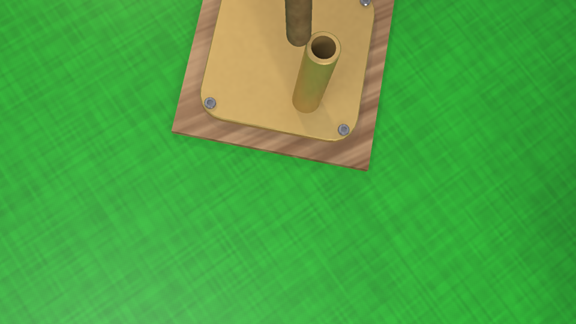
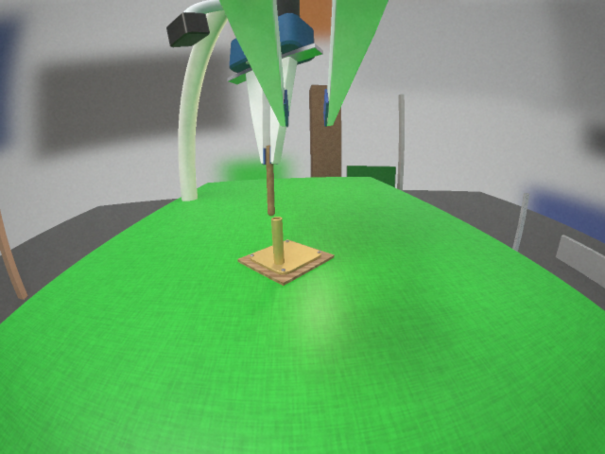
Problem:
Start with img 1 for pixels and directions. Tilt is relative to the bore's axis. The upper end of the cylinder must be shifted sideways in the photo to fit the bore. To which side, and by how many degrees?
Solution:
Right, 8°
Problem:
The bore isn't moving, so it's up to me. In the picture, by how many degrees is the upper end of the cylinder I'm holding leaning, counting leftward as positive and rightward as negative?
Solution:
8°
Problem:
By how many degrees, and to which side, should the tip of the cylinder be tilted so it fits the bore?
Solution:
8° to the left
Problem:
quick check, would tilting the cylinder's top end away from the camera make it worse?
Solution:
yes
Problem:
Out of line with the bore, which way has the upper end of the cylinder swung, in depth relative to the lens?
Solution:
Away from the lens
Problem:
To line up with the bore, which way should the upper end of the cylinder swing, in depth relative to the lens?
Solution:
Toward the lens
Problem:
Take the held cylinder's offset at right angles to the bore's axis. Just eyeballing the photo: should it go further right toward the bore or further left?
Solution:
It should go further right.
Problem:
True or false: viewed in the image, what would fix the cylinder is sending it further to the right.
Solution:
True
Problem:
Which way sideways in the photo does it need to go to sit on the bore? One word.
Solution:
right
